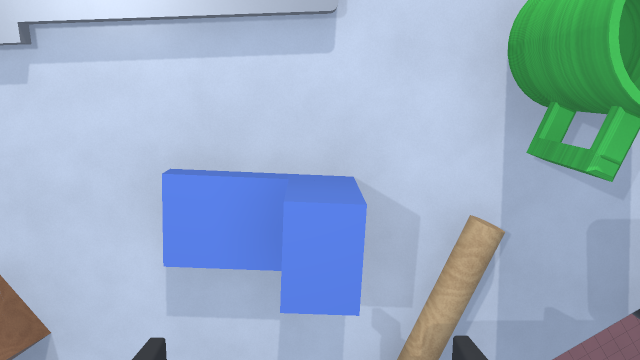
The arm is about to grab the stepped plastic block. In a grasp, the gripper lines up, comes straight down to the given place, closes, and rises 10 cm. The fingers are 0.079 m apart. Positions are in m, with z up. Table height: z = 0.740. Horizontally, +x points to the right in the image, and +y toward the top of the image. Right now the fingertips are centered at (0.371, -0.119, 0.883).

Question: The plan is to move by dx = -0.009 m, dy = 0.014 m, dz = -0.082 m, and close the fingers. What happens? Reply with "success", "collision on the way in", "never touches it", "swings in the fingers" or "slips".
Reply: success

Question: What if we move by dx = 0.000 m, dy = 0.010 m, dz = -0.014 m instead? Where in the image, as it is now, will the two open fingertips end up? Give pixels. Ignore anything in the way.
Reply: (178, 296) and (440, 295)

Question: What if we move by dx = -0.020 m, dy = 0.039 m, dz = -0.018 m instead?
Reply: (108, 202) and (375, 201)

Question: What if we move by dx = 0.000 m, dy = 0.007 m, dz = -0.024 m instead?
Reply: (187, 293) and (431, 292)

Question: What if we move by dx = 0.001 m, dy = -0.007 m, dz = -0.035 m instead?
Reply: (199, 316) and (424, 315)
